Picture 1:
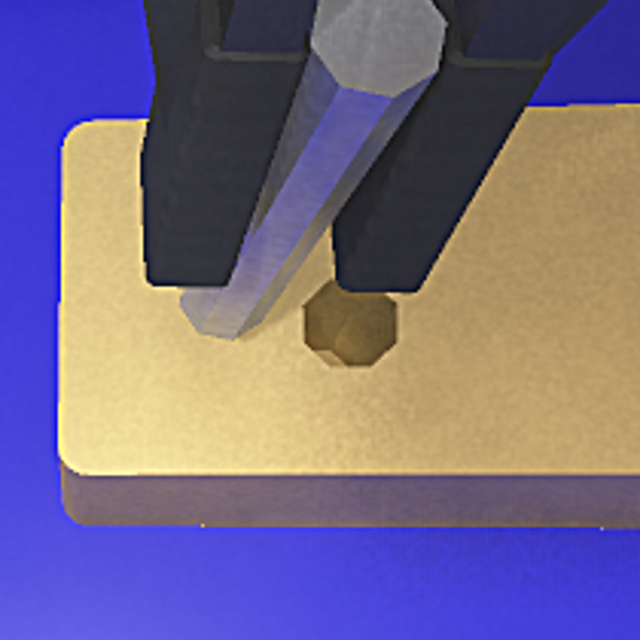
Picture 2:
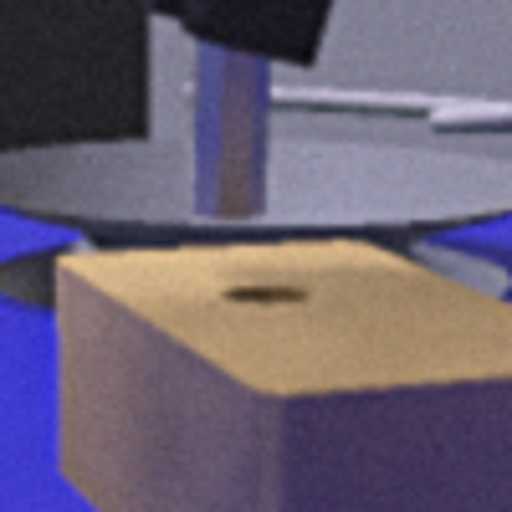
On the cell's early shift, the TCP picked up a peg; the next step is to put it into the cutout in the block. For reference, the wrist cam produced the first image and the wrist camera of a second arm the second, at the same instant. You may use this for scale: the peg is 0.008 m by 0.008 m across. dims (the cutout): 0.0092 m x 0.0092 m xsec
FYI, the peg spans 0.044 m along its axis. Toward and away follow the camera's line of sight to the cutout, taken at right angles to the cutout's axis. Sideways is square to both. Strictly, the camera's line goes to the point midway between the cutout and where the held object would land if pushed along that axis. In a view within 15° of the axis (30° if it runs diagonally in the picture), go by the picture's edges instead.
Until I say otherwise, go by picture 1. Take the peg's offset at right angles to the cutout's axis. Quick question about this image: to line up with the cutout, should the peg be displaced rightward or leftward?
It should be displaced rightward.

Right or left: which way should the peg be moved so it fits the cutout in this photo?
right

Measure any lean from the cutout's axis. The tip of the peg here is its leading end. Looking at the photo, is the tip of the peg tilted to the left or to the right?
To the left.

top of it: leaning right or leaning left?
right

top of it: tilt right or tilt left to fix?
left
